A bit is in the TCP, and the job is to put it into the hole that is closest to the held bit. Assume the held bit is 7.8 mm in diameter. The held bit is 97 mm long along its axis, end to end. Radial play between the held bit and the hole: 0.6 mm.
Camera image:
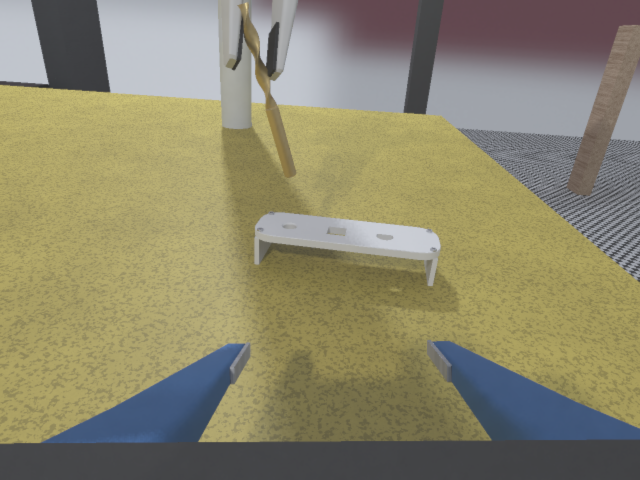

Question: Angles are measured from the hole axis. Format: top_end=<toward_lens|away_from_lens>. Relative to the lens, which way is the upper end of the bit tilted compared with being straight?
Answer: top_end=toward_lens
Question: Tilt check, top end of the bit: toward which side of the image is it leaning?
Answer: Left
